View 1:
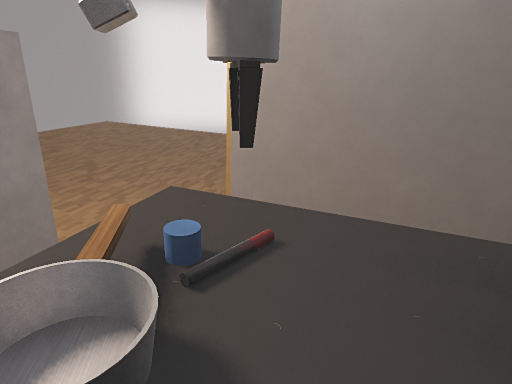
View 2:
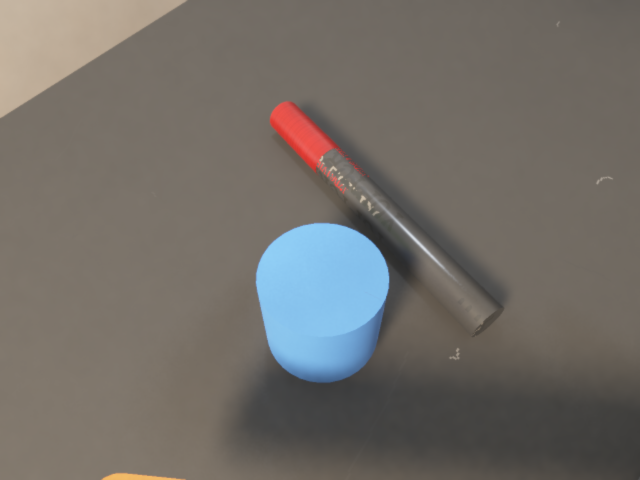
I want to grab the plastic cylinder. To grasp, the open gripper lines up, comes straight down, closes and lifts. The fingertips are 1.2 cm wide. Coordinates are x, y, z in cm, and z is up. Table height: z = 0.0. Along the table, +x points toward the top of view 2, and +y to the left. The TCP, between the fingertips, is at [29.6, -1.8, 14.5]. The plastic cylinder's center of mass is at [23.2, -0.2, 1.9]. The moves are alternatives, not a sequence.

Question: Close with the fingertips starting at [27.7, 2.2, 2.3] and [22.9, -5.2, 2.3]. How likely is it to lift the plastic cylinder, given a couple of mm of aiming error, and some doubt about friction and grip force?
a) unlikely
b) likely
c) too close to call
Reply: a

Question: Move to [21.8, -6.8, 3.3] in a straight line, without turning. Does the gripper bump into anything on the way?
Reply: Yes

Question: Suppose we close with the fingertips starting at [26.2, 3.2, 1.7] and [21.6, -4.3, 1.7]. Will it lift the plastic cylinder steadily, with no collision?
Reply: Yes.
